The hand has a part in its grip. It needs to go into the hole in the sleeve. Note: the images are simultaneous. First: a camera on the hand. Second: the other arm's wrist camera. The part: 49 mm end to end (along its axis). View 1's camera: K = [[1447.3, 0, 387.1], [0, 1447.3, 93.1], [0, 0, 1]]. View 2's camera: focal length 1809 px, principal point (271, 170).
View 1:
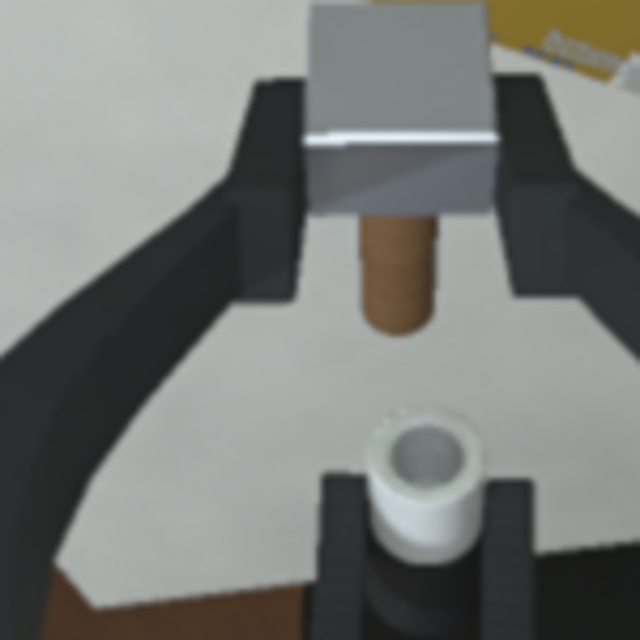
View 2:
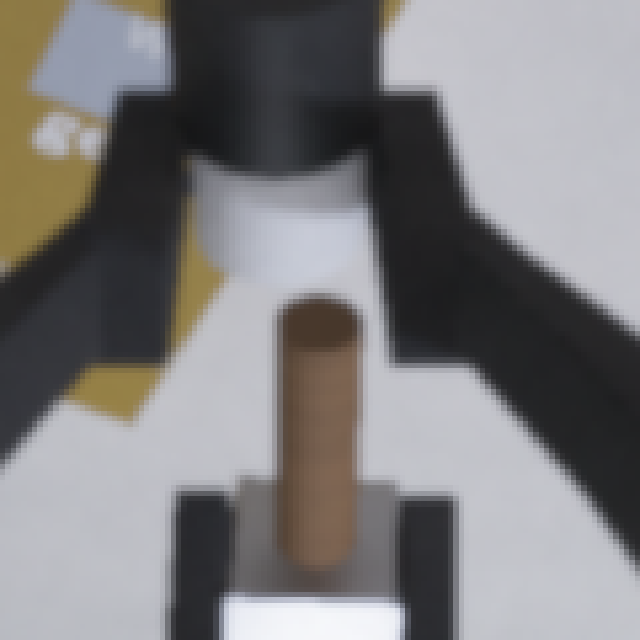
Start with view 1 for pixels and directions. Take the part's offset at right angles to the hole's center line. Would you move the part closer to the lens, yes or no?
Yes

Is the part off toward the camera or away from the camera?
away from the camera

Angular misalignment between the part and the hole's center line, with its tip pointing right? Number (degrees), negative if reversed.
-1

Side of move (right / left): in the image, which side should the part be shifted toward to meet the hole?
Right

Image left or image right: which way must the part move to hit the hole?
Image right

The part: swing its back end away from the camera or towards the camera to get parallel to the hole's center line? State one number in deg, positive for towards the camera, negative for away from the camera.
-7
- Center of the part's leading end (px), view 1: (398, 304)
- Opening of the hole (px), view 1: (426, 452)
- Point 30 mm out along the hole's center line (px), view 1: (427, 319)
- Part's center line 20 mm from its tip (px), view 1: (398, 219)
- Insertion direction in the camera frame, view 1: [0.02, 0.74, 0.67]
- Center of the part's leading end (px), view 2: (319, 322)
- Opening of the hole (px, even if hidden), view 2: (279, 228)
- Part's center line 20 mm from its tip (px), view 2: (317, 450)
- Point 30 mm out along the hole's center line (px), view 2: (284, 418)
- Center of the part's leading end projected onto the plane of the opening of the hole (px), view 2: (318, 172)
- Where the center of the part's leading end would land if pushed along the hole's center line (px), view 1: (400, 405)

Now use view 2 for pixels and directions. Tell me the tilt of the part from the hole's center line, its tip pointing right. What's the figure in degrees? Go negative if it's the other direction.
1
